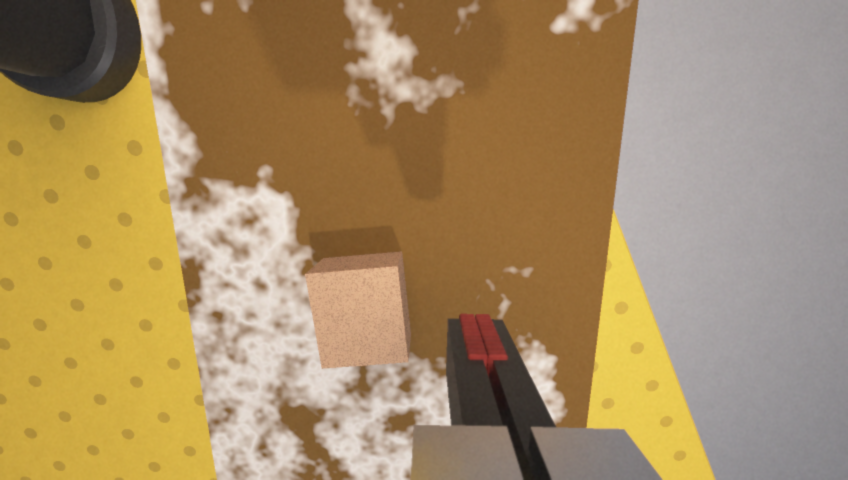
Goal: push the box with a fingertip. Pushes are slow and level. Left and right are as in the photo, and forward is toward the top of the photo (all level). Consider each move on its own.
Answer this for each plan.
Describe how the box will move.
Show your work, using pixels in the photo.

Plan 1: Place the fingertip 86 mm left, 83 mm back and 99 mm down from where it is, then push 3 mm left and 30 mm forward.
Center of mass: [363, 307]
Path: [337, 373] to [331, 337]
Looking along the push, its line passes 28 mm left of the center of mass.
Pushing on the left turns it clockwise.
Answer: It slides, and turns clockwise by about 20° (seen from above).

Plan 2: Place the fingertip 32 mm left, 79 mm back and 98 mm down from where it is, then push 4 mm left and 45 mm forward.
Center of mass: [363, 307]
Path: [409, 370] to [403, 314]
Looking along the push, its line passes 27 mm right of the center of mass.
Pushing on the right turns it counterclockwise.
Answer: It slides, and turns counterclockwise by about 30° (seen from above).

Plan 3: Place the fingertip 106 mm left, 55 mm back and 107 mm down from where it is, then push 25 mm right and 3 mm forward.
Center of mass: [363, 307]
Path: [312, 335] to [345, 331]
Looking along the push, its line passes 24 mm right of the center of mass.
Pushing on the right turns it counterclockwise.
Answer: It slides, and turns counterclockwise by about 15° (seen from above).

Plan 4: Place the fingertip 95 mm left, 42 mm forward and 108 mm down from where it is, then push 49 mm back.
Center of mass: [363, 307]
Path: [319, 209] to [323, 275]
Looking along the push, its line passes 32 mm right of the center of mass.
Pushing on the right turns it counterclockwise.
Answer: It slides, and turns counterclockwise by about 20° (seen from above).

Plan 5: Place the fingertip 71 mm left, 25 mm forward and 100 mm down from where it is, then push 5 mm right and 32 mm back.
Center of mass: [363, 307]
Path: [352, 234] to [360, 279]
The line of the push goes through the center of mass.
That leaves almost no lever to turn it.
Answer: It slides along with almost no turn.
